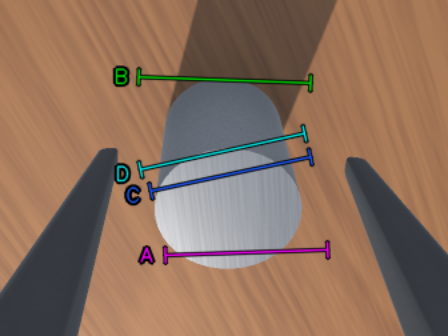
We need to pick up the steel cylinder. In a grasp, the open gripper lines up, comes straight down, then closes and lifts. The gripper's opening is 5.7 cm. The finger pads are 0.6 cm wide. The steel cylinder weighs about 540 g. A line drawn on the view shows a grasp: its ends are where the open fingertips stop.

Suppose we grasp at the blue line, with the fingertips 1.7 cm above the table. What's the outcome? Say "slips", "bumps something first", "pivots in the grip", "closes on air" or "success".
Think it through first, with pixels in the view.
Open fingertips: [150, 191] and [310, 156]
Way in: clear.
The fingers overlap it by 3.1 cm from their tips.
Width at the pads: 4.1 cm
Once gripped, the pads press on it about 15° from head-on.
Weight: about 540 g
Center of mass: [224, 166], 0.8 cm horizontally from the middle of where it's gripped
The pads can hold that.
Answer: success
